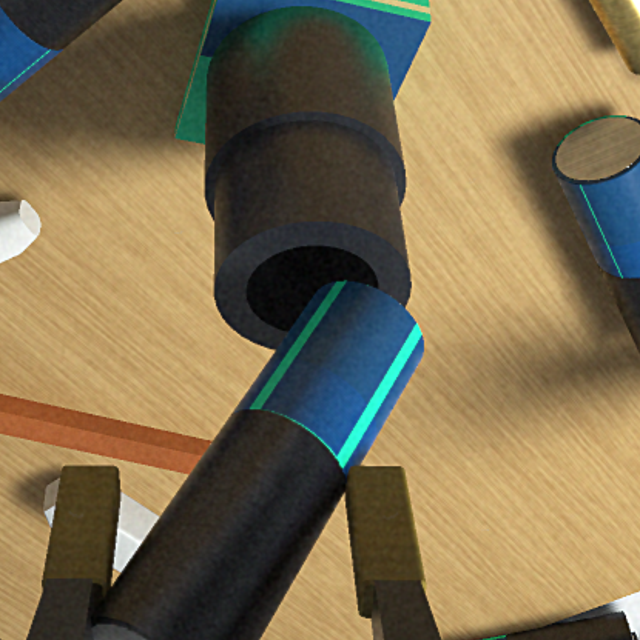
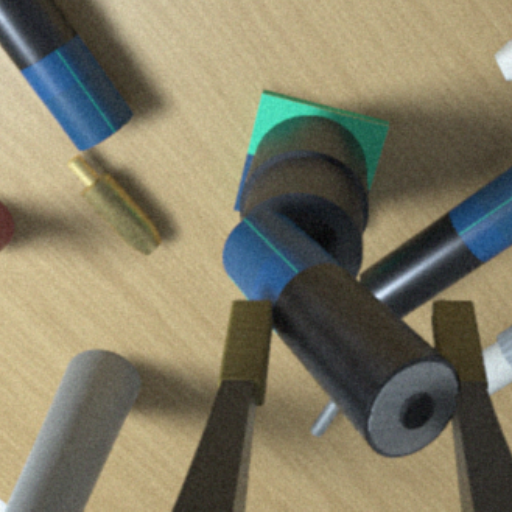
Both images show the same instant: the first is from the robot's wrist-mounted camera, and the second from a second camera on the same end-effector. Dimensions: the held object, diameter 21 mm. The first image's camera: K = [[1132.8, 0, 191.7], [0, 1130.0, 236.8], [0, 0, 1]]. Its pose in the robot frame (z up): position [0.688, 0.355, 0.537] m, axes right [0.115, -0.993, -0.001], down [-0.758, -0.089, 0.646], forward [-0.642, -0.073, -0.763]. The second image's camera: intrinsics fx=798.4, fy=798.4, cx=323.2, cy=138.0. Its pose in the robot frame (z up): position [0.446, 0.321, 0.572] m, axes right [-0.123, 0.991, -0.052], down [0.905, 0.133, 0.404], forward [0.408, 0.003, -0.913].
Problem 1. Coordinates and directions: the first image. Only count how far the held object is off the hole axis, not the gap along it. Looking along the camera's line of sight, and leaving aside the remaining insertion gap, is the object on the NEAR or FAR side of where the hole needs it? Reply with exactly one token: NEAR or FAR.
FAR
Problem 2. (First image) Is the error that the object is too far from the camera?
Yes
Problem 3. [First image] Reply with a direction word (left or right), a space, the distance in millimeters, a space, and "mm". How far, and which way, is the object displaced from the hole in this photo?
right 8.7 mm
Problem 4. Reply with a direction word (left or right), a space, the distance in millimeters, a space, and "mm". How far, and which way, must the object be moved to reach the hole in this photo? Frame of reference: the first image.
left 8.7 mm
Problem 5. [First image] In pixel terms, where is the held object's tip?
(367, 327)
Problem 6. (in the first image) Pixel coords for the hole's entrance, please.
(312, 291)
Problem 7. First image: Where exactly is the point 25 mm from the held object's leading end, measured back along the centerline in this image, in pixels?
(301, 431)
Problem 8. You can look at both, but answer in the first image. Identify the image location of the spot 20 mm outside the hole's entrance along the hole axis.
(318, 384)
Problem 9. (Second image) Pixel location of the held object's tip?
(260, 249)
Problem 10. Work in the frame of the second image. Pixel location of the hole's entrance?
(298, 252)
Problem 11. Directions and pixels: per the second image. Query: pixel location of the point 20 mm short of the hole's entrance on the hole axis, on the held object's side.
(293, 291)
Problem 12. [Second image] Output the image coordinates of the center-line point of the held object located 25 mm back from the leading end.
(304, 294)
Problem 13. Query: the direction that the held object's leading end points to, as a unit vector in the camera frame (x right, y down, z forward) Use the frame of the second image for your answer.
[-0.46, -0.30, 0.83]
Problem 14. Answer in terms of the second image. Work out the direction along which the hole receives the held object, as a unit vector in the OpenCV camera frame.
[0.03, -0.33, 0.94]
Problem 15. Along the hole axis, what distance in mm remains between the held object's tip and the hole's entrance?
5.0 mm
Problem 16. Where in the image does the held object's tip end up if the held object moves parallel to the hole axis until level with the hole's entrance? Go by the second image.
(262, 240)
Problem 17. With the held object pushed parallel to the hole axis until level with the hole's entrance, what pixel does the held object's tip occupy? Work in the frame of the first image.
(364, 305)
